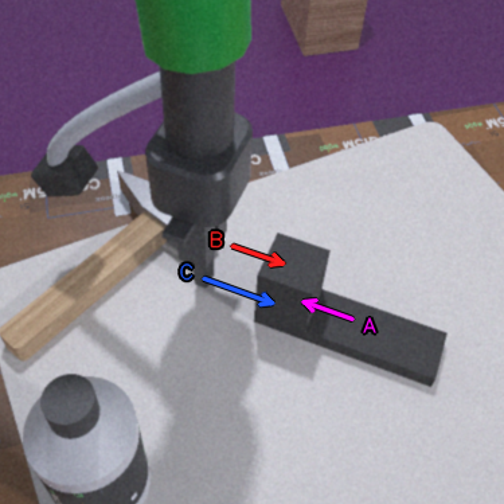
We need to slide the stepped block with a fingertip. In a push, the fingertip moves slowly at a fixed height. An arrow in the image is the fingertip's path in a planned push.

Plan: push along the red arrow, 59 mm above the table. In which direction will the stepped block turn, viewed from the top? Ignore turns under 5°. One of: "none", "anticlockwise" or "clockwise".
none

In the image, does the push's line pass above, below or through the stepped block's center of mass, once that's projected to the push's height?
Through it

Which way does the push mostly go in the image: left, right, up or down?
right

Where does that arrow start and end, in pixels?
From (232, 246) to (282, 263)
